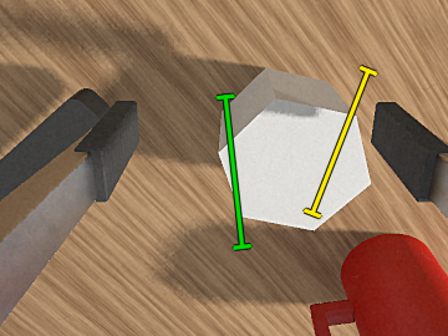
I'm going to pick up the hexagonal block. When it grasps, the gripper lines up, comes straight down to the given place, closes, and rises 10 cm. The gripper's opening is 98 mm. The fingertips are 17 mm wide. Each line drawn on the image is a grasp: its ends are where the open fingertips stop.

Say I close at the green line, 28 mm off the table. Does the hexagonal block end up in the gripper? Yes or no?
No
